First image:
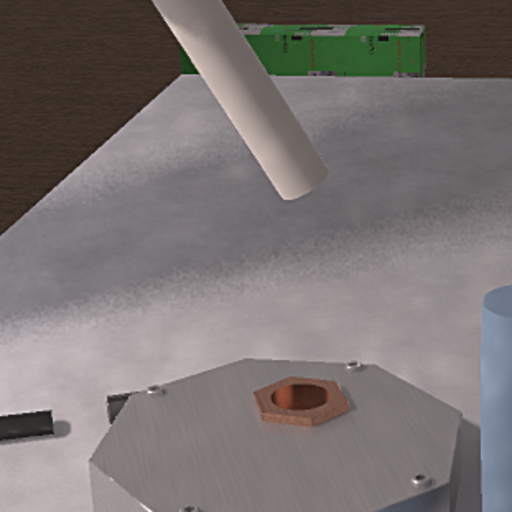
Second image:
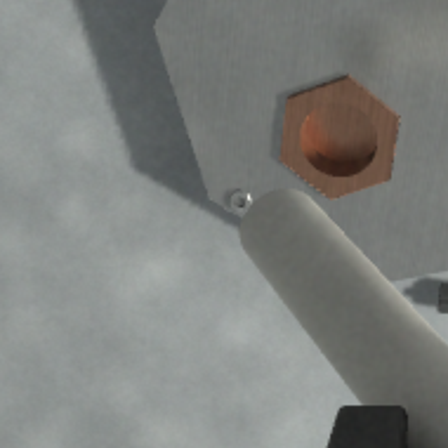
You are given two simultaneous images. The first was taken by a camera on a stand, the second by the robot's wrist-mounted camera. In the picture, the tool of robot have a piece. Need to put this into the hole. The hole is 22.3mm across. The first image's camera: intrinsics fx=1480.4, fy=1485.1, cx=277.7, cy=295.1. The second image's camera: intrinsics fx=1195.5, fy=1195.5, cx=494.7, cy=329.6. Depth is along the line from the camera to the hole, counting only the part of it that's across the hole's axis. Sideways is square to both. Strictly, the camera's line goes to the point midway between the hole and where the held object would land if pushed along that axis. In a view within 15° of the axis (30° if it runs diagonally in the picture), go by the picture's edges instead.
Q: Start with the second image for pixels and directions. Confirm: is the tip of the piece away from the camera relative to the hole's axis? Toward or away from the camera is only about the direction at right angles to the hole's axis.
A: no
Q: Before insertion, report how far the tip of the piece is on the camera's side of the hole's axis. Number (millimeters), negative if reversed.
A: 4
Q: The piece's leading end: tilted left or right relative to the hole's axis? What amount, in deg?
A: left, 29°
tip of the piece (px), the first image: (305, 182)
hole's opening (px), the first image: (300, 396)
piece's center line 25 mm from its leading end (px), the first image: (267, 124)
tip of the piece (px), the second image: (281, 228)
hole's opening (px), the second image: (338, 140)
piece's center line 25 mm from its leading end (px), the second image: (322, 277)
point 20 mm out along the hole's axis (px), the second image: (330, 161)
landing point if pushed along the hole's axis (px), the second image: (328, 122)
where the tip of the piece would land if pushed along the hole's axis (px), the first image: (312, 401)
